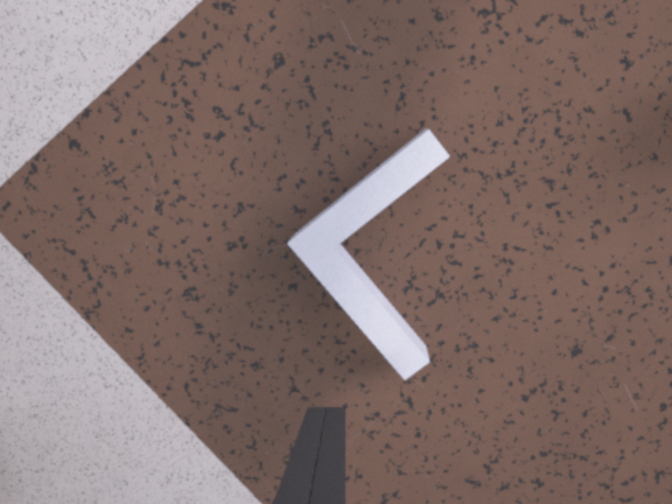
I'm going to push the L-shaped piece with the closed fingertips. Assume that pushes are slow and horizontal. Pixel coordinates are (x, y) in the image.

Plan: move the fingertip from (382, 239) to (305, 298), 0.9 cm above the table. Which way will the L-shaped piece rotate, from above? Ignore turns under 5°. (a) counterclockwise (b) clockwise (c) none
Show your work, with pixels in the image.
In the image, it goes mostly left.
The center of mass is at (368, 251).
The push's line passes through the center of mass.
Pushing left, through the center of mass, slides it with almost no turn.
Answer: c
